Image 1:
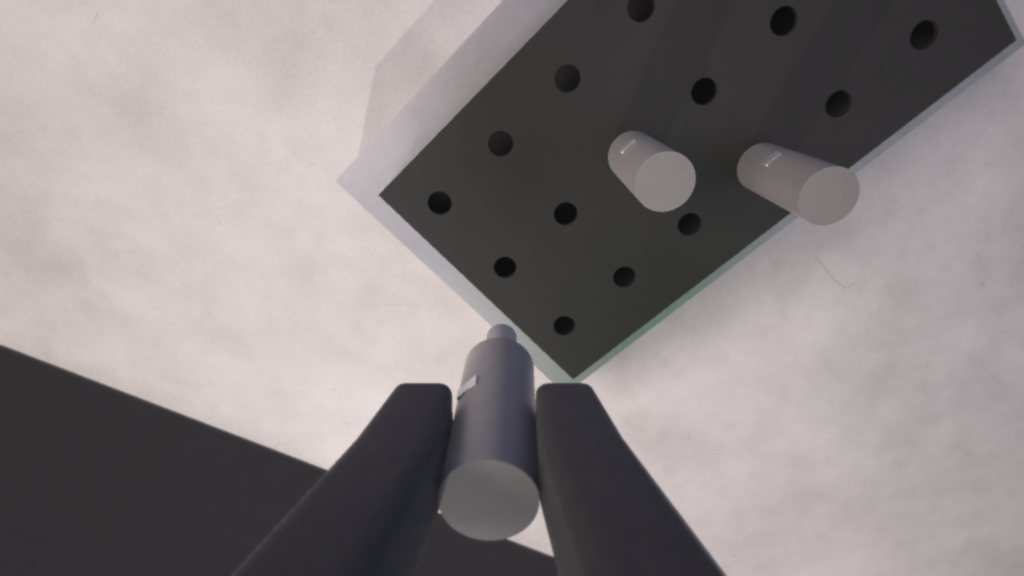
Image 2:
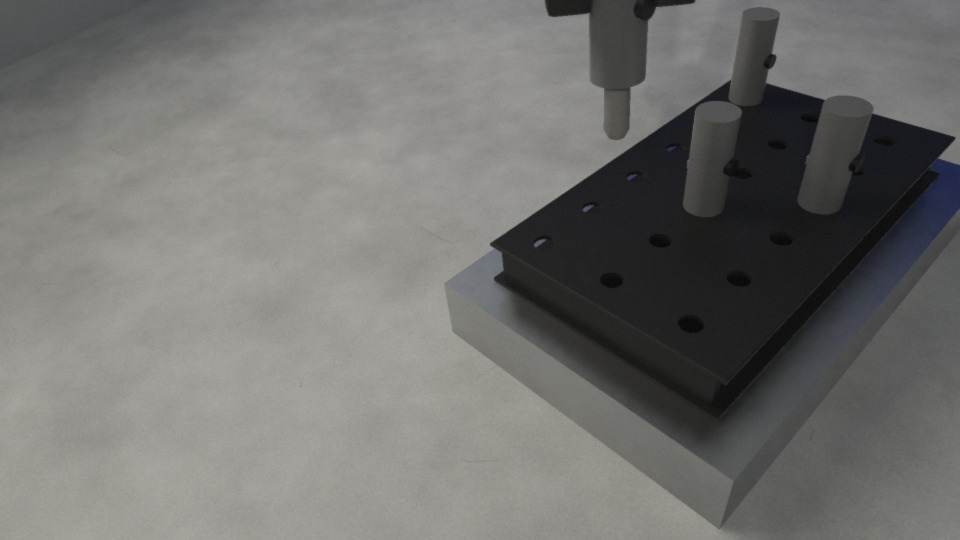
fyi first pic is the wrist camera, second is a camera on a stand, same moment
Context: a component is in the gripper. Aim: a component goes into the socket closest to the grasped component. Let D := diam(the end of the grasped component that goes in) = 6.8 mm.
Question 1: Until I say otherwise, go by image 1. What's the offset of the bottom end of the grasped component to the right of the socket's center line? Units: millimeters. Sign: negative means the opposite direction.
-0.2
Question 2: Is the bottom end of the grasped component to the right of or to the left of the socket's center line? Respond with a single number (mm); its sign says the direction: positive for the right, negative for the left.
-0.2
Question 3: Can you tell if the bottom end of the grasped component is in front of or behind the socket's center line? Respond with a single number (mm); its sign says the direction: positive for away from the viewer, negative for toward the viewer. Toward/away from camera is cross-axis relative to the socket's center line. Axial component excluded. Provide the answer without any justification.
-3.2
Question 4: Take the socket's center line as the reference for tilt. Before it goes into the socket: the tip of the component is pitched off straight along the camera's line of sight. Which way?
Away from the lens
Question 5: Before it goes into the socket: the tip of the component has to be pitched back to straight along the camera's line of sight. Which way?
Toward the lens
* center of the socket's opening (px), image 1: (505, 267)
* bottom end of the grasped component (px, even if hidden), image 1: (501, 333)
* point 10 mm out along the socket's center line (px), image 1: (504, 279)
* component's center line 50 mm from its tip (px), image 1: (490, 484)
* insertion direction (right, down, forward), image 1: [0.00, -0.40, 0.92]
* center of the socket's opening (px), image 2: (611, 280)
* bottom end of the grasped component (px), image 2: (616, 135)
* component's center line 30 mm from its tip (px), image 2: (618, 25)
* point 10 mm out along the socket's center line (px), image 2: (612, 256)
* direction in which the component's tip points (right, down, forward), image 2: [0.11, 0.77, 0.62]
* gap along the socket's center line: 50.4 mm
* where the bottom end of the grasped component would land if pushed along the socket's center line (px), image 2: (609, 273)
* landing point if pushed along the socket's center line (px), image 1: (504, 258)
